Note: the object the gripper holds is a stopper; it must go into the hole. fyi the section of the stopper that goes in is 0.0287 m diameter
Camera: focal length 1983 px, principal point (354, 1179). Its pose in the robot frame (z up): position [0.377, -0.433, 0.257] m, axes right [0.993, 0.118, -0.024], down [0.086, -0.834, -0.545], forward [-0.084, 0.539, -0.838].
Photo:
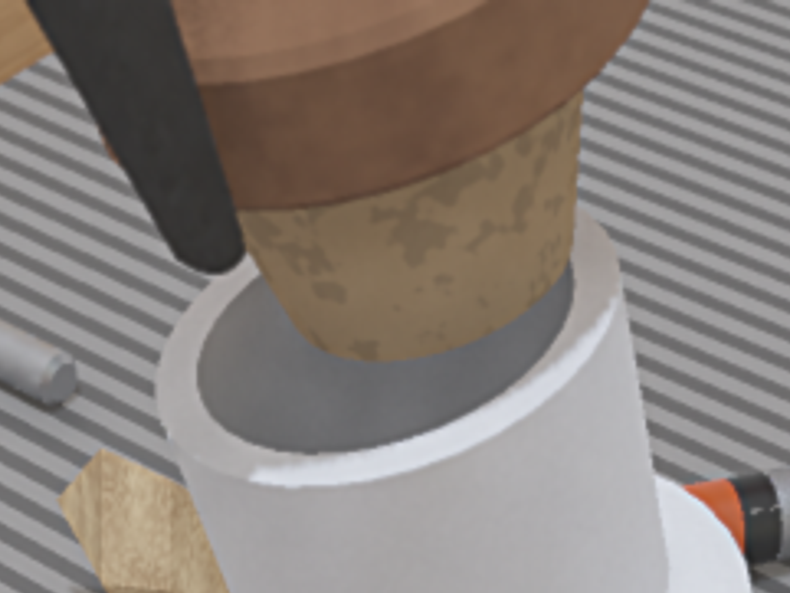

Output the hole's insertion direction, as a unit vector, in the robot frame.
[0.24, 0.01, -0.97]

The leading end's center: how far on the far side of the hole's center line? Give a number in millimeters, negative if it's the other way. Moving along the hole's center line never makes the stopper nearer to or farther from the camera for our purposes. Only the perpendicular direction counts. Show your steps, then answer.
Leading end at (429, 267), hole at (381, 325)
Gap along the axis ≈ 0.2 mm
Pushed straight in, it lands at (429, 269)
Its miss has a component of 37.9 px farther from the camera
Scale that way ≈ 7.38 px/mm
Offset = 37.9 / 7.38 = 5.1 mm
So: 5.1

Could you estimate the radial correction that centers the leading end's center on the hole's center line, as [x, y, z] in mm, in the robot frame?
[-3.0, -6.1, -0.8]

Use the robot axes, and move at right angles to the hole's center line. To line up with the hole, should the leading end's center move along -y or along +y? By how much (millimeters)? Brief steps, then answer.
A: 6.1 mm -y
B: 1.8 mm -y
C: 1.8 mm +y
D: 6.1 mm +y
Move right ≈ -4.6 mm, along [0.94, 0.25, 0.23]
Move farther from the camera ≈ -5.1 mm, along [-0.25, 0.97, -0.05]
y: -4.6 × 0.25 + -5.1 × 0.97 = -6.1 mm
So: A

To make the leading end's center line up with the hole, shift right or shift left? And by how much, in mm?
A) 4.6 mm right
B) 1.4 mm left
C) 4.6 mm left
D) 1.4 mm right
C

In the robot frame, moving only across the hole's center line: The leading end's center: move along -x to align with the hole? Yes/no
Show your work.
Move right ≈ -4.6 mm, along [0.94, 0.25, 0.23]
Move farther from the camera ≈ -5.1 mm, along [-0.25, 0.97, -0.05]
x: -4.6 × 0.94 + -5.1 × -0.25 = -3.0 mm
So: yes

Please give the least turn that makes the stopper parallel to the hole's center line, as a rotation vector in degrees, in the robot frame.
[0, 0, 0]

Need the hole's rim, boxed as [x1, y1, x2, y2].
[196, 206, 573, 453]

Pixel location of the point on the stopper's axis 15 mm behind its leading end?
(380, 75)

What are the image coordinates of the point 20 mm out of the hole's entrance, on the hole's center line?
(308, 64)

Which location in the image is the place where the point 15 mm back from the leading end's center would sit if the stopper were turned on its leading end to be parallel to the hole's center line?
(380, 75)
